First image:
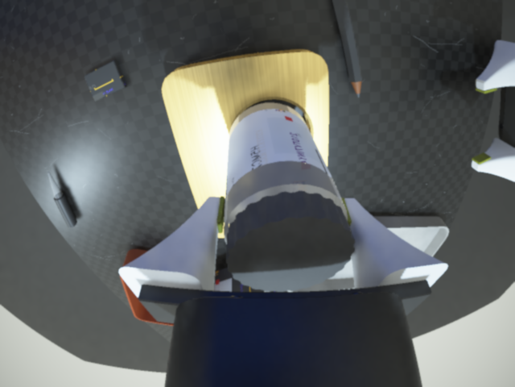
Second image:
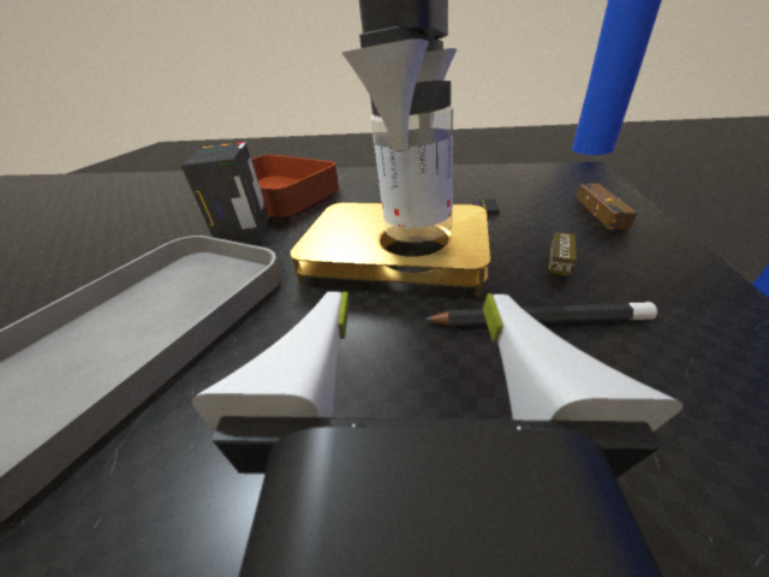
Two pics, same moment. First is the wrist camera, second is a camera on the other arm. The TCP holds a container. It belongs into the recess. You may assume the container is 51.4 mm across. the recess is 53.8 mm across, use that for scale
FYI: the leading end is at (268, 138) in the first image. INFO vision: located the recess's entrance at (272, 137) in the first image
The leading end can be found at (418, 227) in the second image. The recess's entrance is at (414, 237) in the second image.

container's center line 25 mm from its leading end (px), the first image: (273, 160)
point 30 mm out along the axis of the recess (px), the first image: (278, 160)
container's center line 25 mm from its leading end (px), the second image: (416, 195)
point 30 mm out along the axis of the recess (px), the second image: (413, 200)
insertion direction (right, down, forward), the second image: [0.07, 0.80, 0.60]
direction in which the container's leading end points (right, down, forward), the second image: [0.12, 0.80, 0.59]
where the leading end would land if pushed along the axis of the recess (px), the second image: (418, 236)
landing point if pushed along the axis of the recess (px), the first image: (267, 133)
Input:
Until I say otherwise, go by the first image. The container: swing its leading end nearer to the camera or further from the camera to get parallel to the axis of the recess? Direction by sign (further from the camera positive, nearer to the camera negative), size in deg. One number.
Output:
+3
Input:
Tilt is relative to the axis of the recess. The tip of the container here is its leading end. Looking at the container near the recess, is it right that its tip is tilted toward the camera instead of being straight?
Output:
Yes
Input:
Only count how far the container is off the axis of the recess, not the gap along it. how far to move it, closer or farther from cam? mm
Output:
farther, 3.4 mm
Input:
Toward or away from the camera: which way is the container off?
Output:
Toward the camera
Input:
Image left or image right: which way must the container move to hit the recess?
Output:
Image right
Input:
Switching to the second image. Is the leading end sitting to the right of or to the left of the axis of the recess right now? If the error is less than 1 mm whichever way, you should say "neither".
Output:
right
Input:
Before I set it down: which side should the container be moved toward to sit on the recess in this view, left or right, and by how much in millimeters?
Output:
Left, 3.5 millimeters
